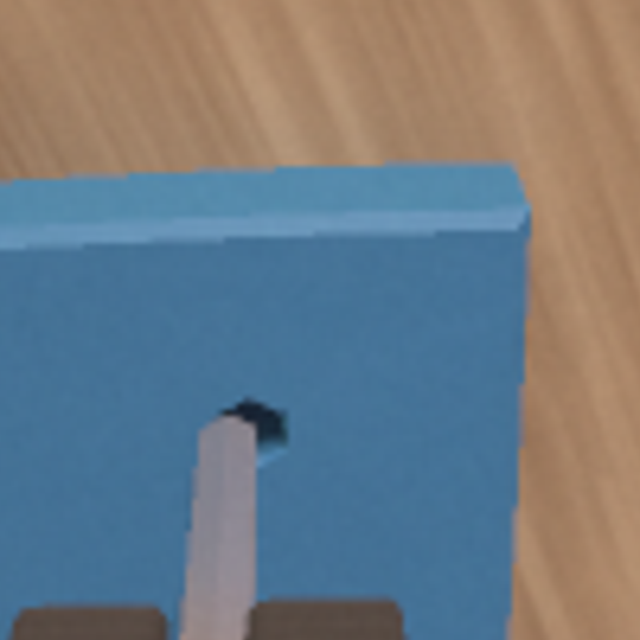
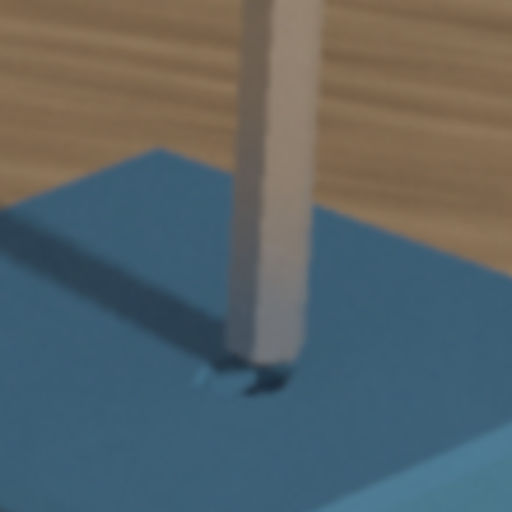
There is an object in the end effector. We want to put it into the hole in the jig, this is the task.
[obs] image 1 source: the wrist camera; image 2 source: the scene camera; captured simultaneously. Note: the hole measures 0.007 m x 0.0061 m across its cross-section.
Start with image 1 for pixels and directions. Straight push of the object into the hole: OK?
Not yet. Tilt the object's tail end 5° to the far side, pivoting on its tip. Shift the object 2 mm right. Then guide it straight in.
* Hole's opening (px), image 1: (251, 433)
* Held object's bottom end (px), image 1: (229, 441)
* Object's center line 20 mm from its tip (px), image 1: (223, 542)
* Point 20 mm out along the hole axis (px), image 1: (251, 550)
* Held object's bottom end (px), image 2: (264, 350)
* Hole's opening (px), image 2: (243, 376)
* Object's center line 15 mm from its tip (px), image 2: (274, 170)
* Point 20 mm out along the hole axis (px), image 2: (238, 129)
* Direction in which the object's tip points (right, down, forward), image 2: [-0.06, 0.84, 0.54]
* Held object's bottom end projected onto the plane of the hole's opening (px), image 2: (264, 368)
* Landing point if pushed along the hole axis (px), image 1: (229, 434)

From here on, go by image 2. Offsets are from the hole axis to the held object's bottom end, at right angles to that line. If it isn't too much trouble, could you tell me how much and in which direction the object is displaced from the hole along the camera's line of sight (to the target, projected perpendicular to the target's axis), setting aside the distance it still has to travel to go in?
1 mm away from the camera

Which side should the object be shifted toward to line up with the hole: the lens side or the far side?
the lens side
